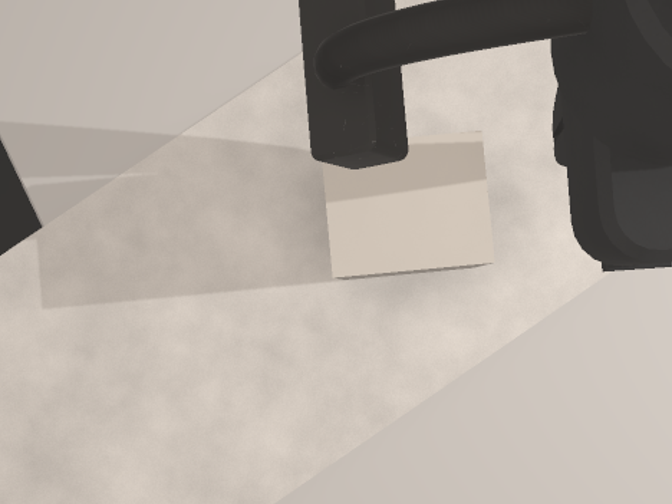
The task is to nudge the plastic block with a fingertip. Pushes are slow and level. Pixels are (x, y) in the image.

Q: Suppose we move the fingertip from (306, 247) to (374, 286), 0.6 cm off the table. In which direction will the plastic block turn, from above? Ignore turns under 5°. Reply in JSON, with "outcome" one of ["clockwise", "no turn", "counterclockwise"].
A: {"outcome": "counterclockwise"}
